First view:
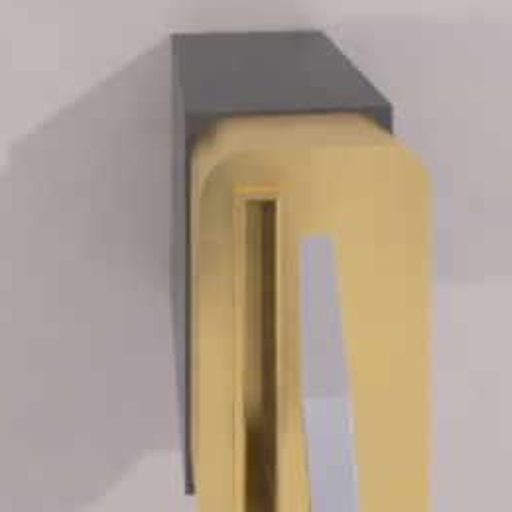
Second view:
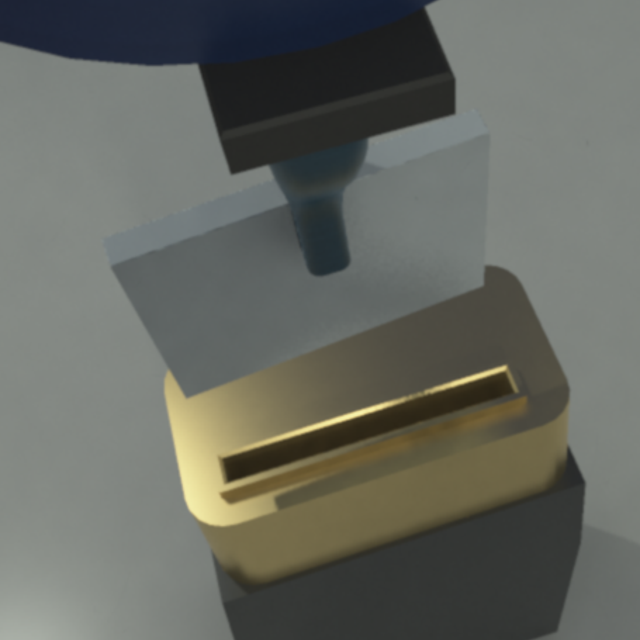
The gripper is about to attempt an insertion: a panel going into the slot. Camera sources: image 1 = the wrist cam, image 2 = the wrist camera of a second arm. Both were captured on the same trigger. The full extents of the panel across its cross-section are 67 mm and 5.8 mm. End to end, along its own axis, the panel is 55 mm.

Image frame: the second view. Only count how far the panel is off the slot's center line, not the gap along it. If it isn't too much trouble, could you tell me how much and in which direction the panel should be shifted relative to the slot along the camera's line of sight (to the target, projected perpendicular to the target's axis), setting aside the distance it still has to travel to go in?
9 mm toward the camera
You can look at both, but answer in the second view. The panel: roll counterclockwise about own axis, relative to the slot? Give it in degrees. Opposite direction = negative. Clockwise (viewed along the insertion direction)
4.7
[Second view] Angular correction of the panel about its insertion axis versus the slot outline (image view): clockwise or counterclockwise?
clockwise
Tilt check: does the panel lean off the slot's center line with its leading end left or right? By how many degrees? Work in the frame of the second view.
left, 0.6 degrees
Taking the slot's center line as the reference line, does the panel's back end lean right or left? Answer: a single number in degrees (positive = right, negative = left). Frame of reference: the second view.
0.6
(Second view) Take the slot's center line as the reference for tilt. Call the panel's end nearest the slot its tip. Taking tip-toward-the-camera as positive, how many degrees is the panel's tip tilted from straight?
-10.1 degrees
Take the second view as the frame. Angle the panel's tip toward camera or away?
toward
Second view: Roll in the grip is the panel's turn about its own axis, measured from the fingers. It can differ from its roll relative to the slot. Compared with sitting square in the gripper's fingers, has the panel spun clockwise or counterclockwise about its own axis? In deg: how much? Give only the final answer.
counterclockwise, 4.7 degrees
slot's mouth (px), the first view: (261, 364)
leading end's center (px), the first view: (330, 418)
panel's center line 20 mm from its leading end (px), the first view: (334, 488)
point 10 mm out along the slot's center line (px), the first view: (268, 389)
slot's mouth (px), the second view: (369, 423)
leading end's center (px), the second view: (334, 329)
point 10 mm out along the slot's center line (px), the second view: (364, 399)
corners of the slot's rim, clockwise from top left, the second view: (221, 456), (505, 368), (514, 390), (226, 481)
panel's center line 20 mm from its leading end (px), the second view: (324, 284)
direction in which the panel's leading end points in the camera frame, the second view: [0.00, 0.46, 0.89]
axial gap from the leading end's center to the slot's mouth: 26 mm
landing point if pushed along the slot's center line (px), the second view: (350, 394)
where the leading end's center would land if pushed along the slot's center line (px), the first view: (303, 350)
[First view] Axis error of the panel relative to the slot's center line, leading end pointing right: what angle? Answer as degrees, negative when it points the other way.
9.6
